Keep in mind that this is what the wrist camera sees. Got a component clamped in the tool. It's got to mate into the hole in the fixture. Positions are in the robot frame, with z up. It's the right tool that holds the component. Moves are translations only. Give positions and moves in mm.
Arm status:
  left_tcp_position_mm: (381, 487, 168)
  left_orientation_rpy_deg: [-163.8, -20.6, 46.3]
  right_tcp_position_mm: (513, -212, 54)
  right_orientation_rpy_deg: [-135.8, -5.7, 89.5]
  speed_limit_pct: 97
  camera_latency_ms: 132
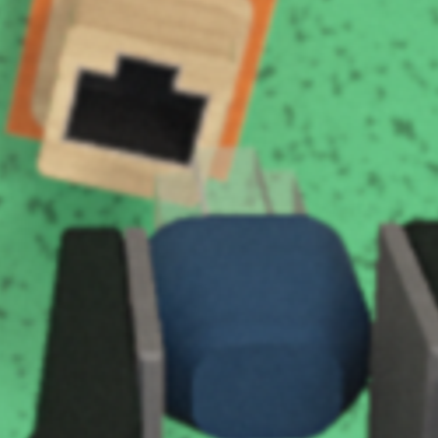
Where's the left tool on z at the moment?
168
